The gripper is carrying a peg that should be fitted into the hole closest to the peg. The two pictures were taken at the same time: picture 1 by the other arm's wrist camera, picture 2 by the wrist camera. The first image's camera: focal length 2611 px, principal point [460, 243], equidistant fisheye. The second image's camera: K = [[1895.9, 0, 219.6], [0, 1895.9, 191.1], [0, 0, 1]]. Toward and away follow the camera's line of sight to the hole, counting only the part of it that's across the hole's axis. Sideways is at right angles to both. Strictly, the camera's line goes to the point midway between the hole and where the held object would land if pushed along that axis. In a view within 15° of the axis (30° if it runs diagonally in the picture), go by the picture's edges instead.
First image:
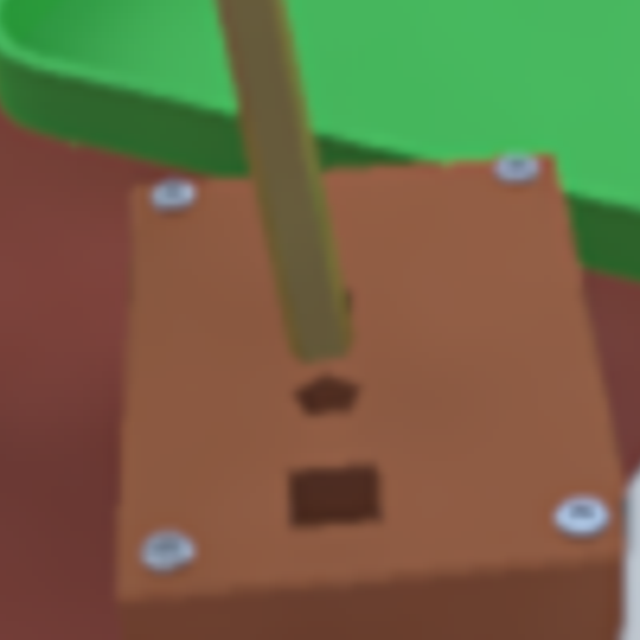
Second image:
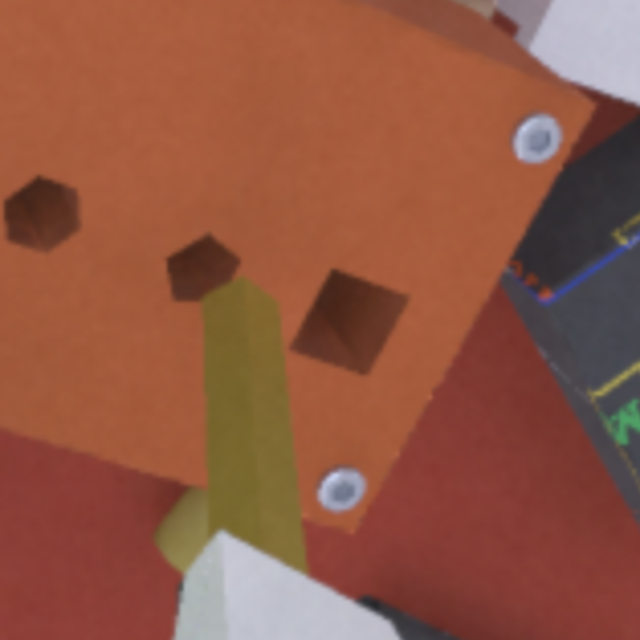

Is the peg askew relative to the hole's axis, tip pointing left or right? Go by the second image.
Right
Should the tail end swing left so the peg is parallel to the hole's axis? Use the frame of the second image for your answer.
No
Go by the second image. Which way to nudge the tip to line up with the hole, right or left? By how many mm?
Left, 1.1 mm
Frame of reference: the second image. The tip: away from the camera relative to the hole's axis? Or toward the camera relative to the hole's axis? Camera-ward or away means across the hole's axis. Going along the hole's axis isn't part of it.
Away
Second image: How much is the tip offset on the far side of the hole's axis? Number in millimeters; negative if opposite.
1.5
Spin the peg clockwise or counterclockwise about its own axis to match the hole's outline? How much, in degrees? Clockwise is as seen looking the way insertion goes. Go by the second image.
Clockwise, 4 degrees
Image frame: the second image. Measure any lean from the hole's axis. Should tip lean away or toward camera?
toward
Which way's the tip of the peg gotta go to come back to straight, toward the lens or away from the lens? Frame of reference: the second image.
Toward
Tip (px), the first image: [323, 350]
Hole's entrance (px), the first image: [327, 395]
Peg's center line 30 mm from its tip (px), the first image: [270, 99]
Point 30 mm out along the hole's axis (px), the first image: [308, 173]
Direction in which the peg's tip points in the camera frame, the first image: [0.17, 0.92, 0.35]
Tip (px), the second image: [239, 310]
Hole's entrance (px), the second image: [202, 271]
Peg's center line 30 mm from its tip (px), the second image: [250, 477]
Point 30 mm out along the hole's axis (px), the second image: [292, 418]
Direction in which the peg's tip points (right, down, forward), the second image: [-0.02, -0.41, 0.91]
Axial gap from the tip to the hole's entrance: 7.8 mm
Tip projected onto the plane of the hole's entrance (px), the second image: [217, 276]
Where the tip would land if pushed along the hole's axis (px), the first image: [328, 405]
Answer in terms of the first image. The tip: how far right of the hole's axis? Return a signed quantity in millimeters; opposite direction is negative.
0.0
